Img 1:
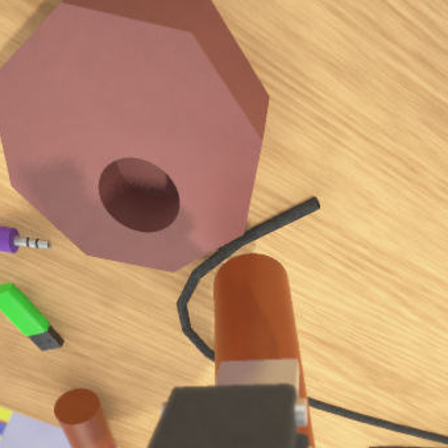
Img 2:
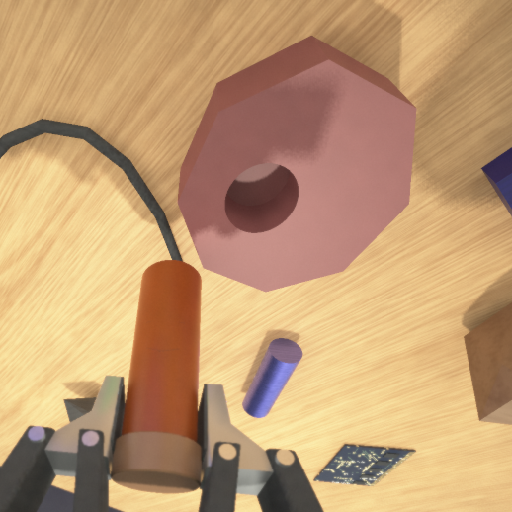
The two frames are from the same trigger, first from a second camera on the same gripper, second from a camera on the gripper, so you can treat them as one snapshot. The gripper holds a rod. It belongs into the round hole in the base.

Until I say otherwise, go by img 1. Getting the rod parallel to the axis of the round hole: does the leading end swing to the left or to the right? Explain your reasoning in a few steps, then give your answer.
Leading end at (251, 284)
20 mm back along its center line: (255, 329)
If it were straight, that would be at (244, 330)
The difference has a component of 9.1 px to the right
At about 3.44 px/mm, that's 9.1 / 3.44 = 2.6 mm
Its back end leans asin(2.6 / 20) = 7° that way, so its leading end points to the left
Final answer: Right
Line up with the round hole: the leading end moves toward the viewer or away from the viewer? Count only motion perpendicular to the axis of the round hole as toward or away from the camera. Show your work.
Img 1: leading end at (251, 284), round hole at (139, 197)
Img 2: leading end at (171, 282), round hole at (260, 200)
Let g be the gap along the axis, d the offset away from img 1's camera, and s the offset to the right in img 1
s ≈ 38.7 mm
In img 1 it looks 8.5 mm out along the axis: 0.59 g + 0.79 d - 0.17 s = 8.5
In img 2 it looks 18.5 mm out along the axis: 0.48 g - 0.66 d + 0.58 s = 18.5
Solving: g = 8.9 mm, d = 12.4 mm
Final answer: Toward
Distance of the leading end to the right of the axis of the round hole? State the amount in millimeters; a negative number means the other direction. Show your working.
Leading end at (251, 284), round hole at (139, 197)
Gap along the axis ≈ 9.0 mm
Pushed straight in, it lands at (253, 266)
Its miss has a component of 127.4 px to the right
Scale that way ≈ 3.29 px/mm
Offset = 127.4 / 3.29 = 38.7 mm
Final answer: 38.7
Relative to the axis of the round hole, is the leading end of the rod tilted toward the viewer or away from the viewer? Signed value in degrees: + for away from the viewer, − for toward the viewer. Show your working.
Leading end at (251, 284)
20 mm back along its center line: (255, 329)
If it were straight, that would be at (244, 330)
The difference has a component of 3.3 px toward the viewer
At about 2.47 px/mm, that's 3.3 / 2.47 = 1.3 mm
Its back end leans asin(1.3 / 20) = 4° that way, so its leading end points away from the viewer
Final answer: 4
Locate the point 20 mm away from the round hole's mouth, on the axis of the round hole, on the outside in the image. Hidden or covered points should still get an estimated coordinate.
(122, 239)
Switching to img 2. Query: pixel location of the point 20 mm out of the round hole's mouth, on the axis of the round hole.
(266, 233)
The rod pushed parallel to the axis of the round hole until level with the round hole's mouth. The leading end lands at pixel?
(172, 268)
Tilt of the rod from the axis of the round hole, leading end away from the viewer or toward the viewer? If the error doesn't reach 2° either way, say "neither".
Toward
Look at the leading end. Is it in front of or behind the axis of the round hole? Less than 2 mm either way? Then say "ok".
Behind
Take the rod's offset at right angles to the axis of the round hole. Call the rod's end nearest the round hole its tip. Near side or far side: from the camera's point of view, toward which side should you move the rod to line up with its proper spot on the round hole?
Near side
